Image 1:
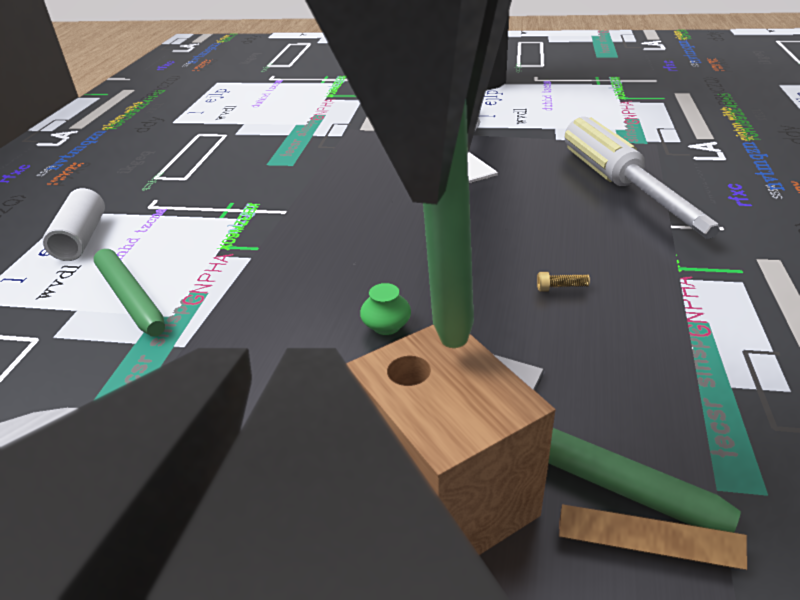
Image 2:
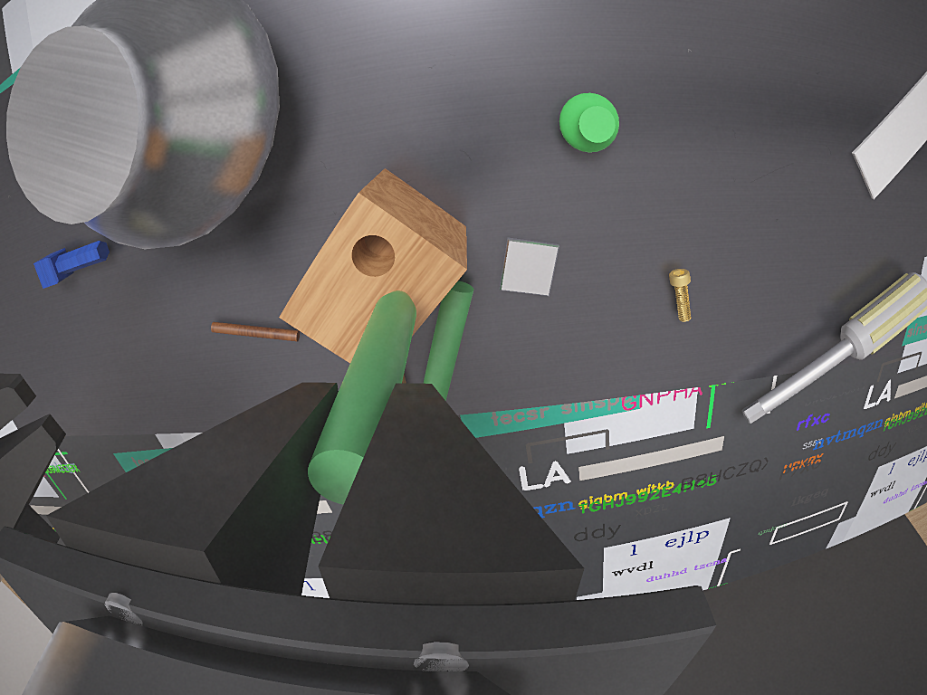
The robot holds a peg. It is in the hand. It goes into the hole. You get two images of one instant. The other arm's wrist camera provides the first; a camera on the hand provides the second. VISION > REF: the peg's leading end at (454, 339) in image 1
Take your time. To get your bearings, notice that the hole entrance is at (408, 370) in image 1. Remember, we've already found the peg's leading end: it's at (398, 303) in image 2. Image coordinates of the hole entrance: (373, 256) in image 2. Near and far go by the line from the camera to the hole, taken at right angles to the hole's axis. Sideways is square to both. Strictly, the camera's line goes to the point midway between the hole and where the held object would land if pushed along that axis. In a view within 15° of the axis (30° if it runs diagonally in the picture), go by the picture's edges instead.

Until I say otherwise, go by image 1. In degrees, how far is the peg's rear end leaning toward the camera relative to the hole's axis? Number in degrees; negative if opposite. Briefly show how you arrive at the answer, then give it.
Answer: Leading end at (454, 339)
30 mm back along its center line: (449, 254)
If it were straight, that would be at (454, 255)
The difference has a component of 1.1 px away from the camera
At about 2.03 px/mm, that's 1.1 / 2.03 = 0.5 mm
Its rear end leans asin(0.5 / 30) = 1° that way, so its leading end points toward the camera
=> -1
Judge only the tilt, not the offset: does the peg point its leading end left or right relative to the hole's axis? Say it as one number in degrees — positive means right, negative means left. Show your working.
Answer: Leading end at (454, 339)
30 mm back along its center line: (449, 254)
If it were straight, that would be at (454, 255)
The difference has a component of 5.0 px left
At about 3.69 px/mm, that's 5.0 / 3.69 = 1.4 mm
Its rear end leans asin(1.4 / 30) = 3° that way, so its leading end points right
=> 3
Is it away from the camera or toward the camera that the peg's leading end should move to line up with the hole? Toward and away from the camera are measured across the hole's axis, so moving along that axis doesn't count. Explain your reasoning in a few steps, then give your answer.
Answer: Image 1: leading end at (454, 339), hole at (408, 370)
Image 2: leading end at (398, 303), hole at (373, 256)
Let g be the gap along the axis, d the offset away from image 1's camera, and s the offset to the right in image 1
s ≈ 14.0 mm
In image 1 it looks 8.4 mm out along the axis: 0.73 g + 0.69 d - 0.03 s = 8.4
In image 2 it looks 8.8 mm out along the axis: 0.36 g - 0.72 d + 0.6 s = 8.8
Solving: g = 8.6 mm, d = 3.7 mm
=> Toward
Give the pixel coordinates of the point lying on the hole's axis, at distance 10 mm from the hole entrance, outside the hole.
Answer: (407, 345)
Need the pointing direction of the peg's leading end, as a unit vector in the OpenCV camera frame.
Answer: [0.10, 0.80, 0.59]
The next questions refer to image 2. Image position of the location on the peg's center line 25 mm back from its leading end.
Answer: (386, 340)
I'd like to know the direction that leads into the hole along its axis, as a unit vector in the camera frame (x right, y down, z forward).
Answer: [0.00, -0.49, 0.87]
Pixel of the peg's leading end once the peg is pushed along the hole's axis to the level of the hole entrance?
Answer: (401, 292)
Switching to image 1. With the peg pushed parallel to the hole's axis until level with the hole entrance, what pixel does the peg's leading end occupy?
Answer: (454, 360)
